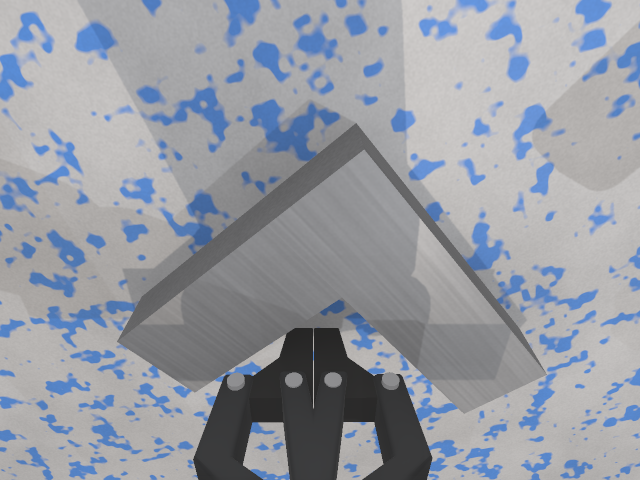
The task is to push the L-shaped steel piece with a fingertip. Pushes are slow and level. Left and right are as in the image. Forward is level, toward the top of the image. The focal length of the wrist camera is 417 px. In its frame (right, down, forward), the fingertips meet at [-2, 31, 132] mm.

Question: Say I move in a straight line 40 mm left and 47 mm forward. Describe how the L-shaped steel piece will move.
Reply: It slides, and turns clockwise by about 45° (seen from above).
